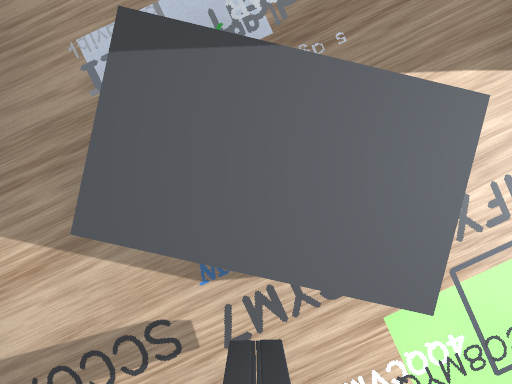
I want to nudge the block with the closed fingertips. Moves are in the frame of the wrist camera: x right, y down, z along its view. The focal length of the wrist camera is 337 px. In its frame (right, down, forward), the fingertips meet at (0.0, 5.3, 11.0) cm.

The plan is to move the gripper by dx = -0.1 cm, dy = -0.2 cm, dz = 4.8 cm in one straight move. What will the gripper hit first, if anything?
The table

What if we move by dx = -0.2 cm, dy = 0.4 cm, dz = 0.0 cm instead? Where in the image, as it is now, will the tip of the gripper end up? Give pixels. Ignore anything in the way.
(249, 365)

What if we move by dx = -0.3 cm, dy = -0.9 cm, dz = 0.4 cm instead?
(248, 321)
